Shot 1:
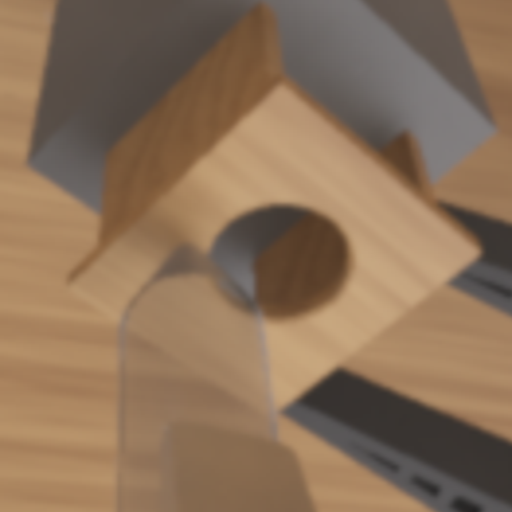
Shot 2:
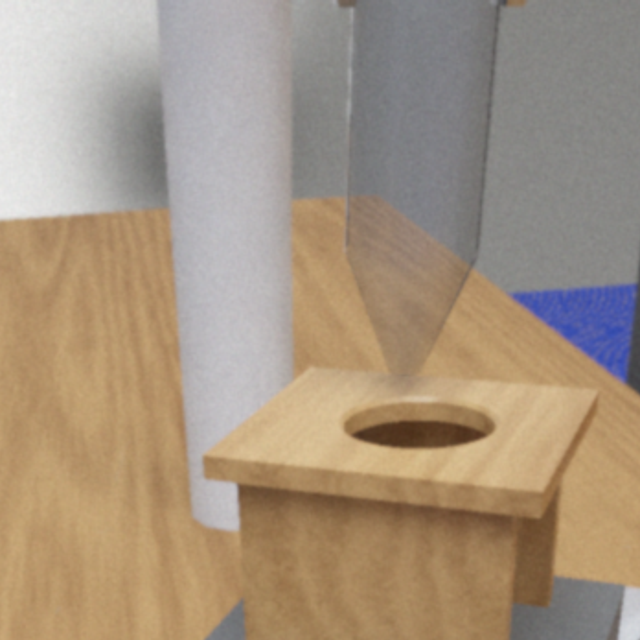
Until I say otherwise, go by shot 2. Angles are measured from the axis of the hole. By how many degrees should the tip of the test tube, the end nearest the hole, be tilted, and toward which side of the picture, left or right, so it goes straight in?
2° to the right

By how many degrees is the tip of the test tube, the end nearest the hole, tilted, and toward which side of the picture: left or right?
2° to the left

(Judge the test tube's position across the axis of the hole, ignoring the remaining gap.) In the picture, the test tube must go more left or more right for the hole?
More right

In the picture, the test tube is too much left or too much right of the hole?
Too much left

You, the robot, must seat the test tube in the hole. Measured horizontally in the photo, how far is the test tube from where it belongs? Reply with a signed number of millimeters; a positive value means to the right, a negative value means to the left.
-2.0 mm

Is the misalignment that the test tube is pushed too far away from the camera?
Yes

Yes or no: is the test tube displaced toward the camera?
No
